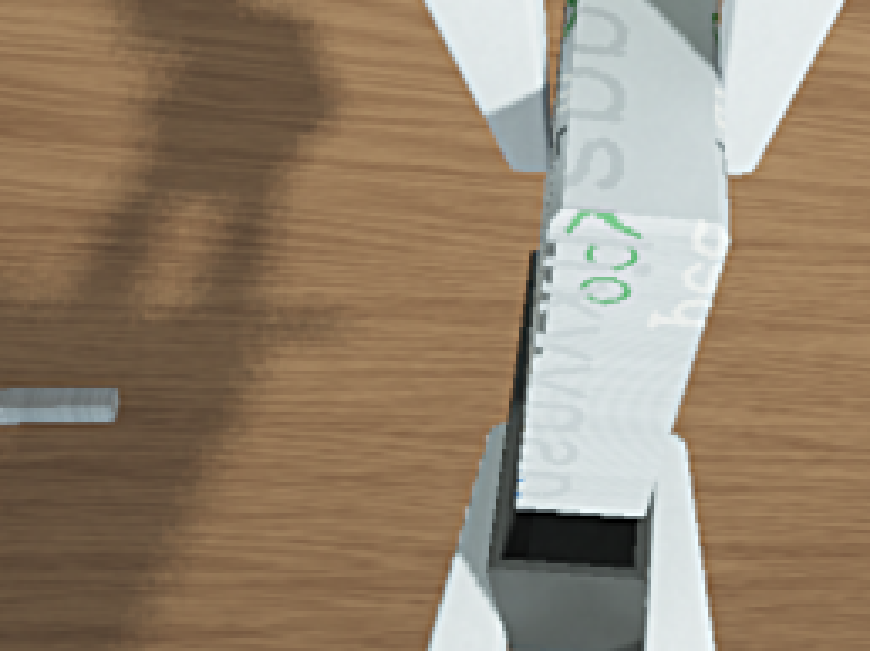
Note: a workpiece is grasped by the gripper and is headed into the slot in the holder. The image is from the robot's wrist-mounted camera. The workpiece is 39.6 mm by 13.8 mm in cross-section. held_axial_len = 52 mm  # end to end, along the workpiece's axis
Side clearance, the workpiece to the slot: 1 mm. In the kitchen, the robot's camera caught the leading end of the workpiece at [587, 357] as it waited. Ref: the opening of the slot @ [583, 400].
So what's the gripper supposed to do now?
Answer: Swing the workpiece's tail end 7.1 degrees left and 3.6 degrees closer to the camera, pivoting on its leading end. Twist it 2.6 degrees clockwise, as seen from its tail end. Move the workpiece 0.1 cm left. Then push it straight in.
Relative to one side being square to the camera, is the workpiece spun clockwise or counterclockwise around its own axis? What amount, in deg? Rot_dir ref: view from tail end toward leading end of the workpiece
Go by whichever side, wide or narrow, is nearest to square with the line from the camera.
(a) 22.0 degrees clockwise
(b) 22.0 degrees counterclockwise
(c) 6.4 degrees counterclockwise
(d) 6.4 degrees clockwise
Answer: c
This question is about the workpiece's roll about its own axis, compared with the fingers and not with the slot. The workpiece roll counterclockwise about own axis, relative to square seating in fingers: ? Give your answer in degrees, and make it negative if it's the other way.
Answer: -0.8
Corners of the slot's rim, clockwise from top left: [540, 258], [655, 265], [634, 569], [500, 559]
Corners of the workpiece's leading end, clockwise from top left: [547, 226], [640, 234], [635, 511], [524, 503]
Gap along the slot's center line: 1.3 cm
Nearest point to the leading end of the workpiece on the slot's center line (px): [580, 354]
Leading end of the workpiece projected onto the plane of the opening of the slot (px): [590, 403]
